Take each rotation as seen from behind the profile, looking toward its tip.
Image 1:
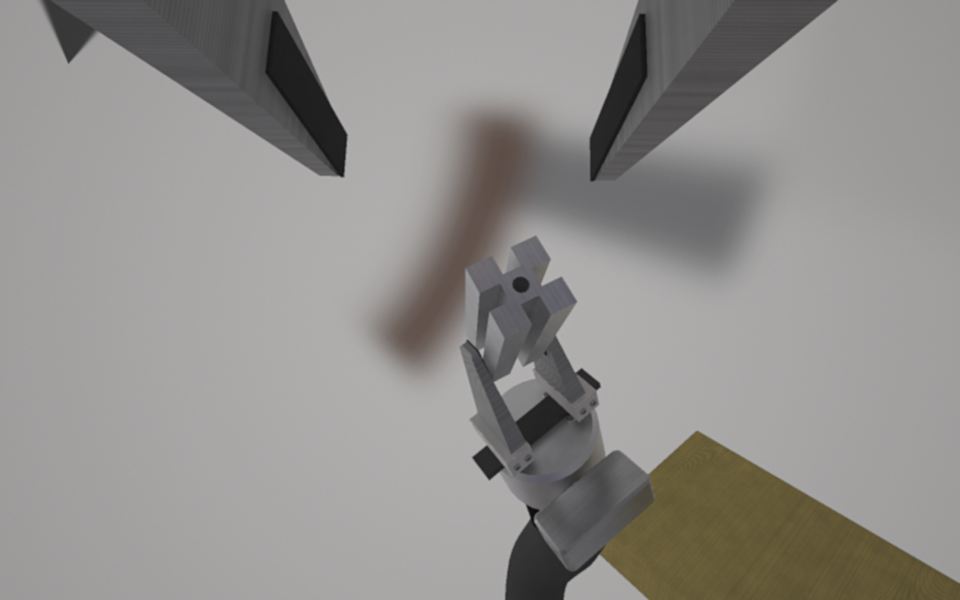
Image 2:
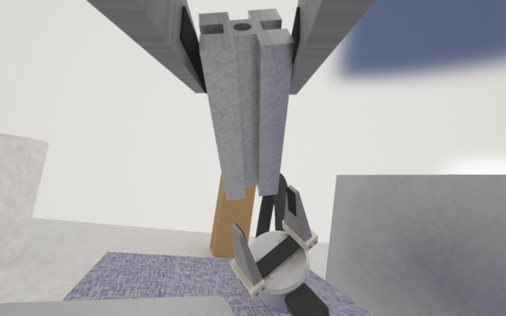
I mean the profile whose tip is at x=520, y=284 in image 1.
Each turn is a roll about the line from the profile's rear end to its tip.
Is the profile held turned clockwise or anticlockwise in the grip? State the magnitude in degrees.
10.4° anticlockwise
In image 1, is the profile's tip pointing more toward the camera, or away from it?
Toward
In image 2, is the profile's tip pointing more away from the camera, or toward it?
Away
